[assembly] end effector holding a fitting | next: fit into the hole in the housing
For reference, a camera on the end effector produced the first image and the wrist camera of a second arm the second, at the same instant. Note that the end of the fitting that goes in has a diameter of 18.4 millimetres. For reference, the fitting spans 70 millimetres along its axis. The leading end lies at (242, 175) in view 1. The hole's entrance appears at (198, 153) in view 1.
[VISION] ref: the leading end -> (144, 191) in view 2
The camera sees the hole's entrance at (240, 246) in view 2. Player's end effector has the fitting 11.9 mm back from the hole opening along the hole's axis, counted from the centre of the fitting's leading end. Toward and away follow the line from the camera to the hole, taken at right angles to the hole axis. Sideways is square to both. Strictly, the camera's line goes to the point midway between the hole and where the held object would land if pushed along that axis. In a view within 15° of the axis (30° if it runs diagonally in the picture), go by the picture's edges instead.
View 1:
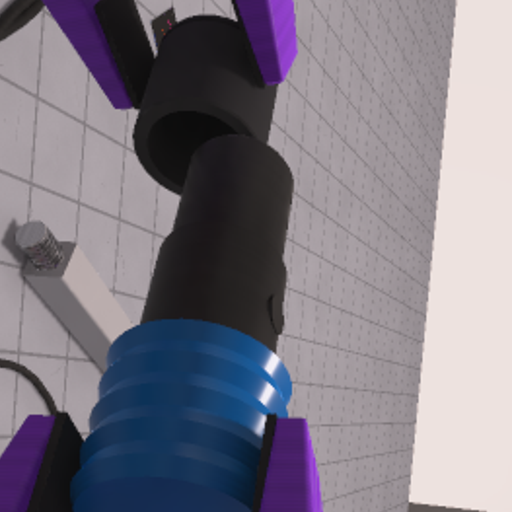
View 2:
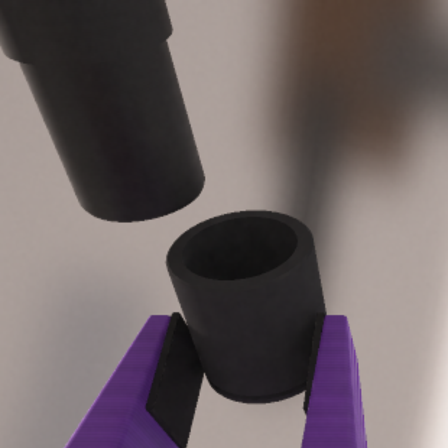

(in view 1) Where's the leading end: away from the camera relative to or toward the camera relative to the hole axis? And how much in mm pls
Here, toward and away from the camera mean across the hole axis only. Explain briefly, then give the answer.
View 1: leading end at (242, 175), hole at (198, 153)
View 2: leading end at (144, 191), hole at (240, 246)
Let g be the gap along the axis, d the offset away from view 1's camera, and s the offset to the right in view 1
s ≈ 8.4 mm
In view 1 it looks 1.3 mm out along the axis: 0.66 g + 0.76 d - 0.03 s = 1.3
In view 2 it looks -11.7 mm across the axis (right is positive): 0.8 d - 0.6 s = -11.7
Solving: g = 11.9 mm, d = -8.3 mm
Final answer: toward, 8.3 mm

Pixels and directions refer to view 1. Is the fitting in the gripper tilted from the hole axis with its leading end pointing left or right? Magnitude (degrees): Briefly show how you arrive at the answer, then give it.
Leading end at (242, 175)
50 mm back along its center line: (195, 403)
If it were straight, that would be at (197, 404)
The difference has a component of 1.7 px left
At about 7.04 px/mm, that's 1.7 / 7.04 = 0.2 mm
Its back end leans asin(0.2 / 50) = 0° that way
Final answer: 0°

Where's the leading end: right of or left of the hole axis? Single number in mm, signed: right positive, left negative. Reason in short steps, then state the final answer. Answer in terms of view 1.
Leading end at (242, 175), hole at (198, 153)
Gap along the axis ≈ 11.9 mm
Pushed straight in, it lands at (251, 132)
Its miss has a component of 46.8 px right
Scale that way ≈ 5.59 px/mm
Offset = 46.8 / 5.59 = 8.4 mm
Final answer: +8.4
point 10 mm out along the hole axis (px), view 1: (189, 189)
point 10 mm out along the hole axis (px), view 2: (226, 193)
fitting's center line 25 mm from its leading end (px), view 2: (84, 19)
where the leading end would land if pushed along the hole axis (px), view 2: (167, 255)

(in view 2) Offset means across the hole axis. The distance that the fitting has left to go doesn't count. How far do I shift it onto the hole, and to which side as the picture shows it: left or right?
11.6 mm to the right

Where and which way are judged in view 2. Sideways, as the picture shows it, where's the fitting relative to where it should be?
Too far left
